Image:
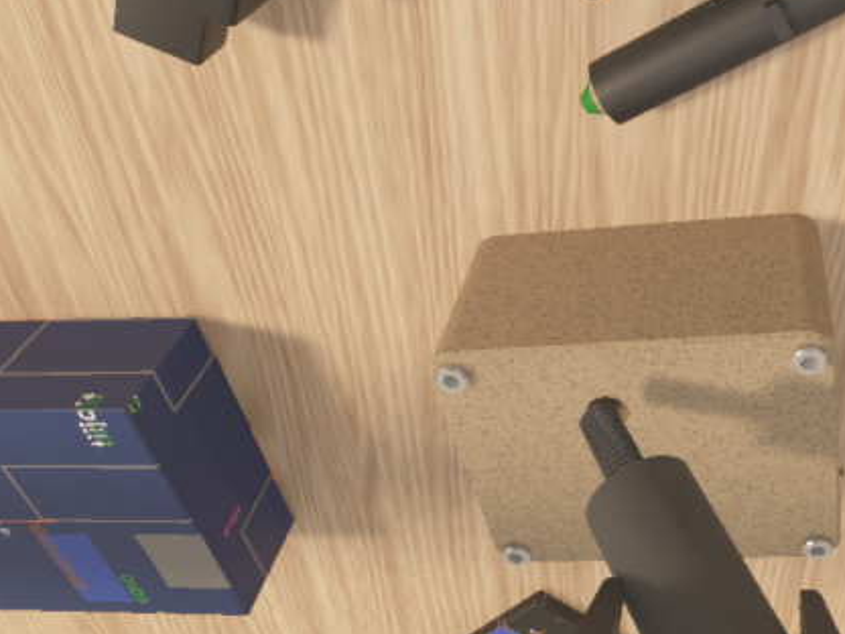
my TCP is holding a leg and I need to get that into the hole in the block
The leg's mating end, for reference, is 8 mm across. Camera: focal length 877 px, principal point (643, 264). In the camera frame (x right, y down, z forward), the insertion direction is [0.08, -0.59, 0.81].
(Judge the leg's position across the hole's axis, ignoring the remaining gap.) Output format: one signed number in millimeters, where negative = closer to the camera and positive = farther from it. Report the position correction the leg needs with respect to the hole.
8.5

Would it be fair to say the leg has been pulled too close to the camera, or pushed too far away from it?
pulled

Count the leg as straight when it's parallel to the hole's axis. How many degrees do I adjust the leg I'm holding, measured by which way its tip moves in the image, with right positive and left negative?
29°

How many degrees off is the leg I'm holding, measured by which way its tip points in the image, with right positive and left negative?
-29°
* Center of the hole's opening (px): (607, 412)
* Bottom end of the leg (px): (597, 417)
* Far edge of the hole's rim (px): (605, 427)
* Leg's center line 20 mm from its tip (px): (640, 498)
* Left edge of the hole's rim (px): (586, 409)
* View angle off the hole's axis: 46 degrees
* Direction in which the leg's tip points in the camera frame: [-0.41, -0.59, 0.70]
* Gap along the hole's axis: 9.9 mm
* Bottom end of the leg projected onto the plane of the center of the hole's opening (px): (603, 381)
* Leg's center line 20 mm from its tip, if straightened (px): (583, 501)
